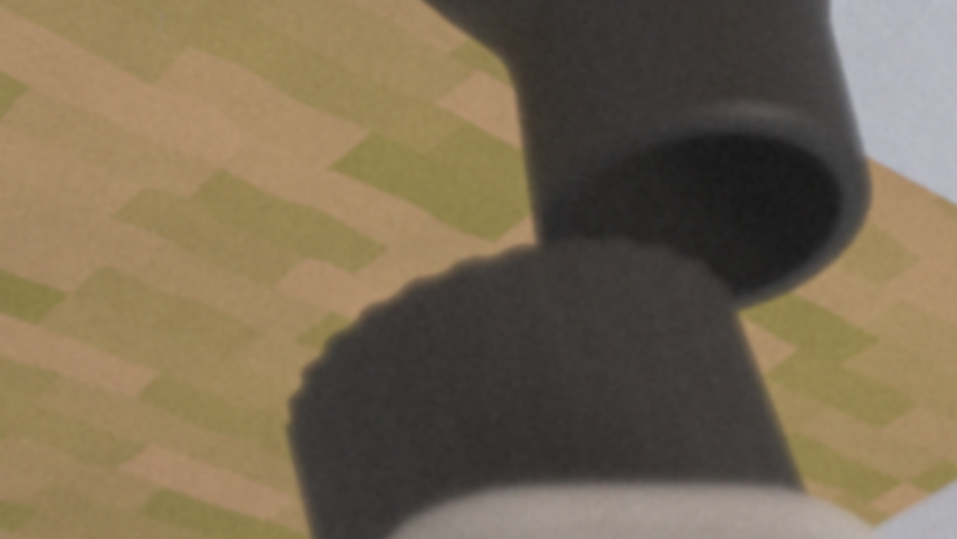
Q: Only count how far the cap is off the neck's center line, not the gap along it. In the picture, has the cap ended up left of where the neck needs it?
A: Yes
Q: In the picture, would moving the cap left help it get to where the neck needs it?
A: No
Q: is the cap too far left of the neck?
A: yes
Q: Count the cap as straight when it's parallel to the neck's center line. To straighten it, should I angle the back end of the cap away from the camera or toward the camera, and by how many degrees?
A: Toward the camera, 3 degrees
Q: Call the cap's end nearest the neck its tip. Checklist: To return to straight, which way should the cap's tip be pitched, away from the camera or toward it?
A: The tip should be pitched 3° away from the camera.
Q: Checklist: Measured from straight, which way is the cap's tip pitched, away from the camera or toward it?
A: The tip is pitched 3° toward the camera.
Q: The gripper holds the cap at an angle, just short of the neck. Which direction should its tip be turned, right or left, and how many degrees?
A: Right, 8 degrees
